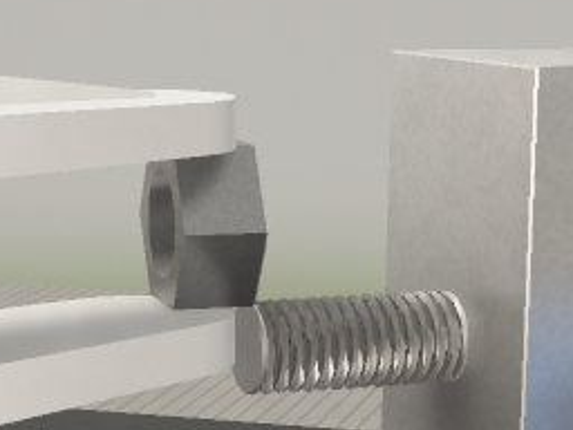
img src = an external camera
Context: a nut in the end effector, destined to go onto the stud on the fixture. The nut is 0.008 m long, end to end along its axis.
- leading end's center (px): (243, 220)
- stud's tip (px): (244, 348)
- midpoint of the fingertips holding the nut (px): (205, 222)
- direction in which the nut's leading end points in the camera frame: [0.97, -0.05, 0.25]
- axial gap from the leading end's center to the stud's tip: 1.0 mm
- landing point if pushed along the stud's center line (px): (252, 219)
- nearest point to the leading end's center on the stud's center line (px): (235, 348)
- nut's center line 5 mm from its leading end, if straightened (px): (196, 221)

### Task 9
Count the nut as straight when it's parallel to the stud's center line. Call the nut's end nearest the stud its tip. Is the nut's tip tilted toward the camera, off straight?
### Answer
Yes.

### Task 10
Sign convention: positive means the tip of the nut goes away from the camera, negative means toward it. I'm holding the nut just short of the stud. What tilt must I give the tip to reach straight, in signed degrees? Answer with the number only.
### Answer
6

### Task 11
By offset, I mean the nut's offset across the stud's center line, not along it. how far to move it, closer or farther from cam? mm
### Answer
farther, 3.7 mm
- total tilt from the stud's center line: 6°
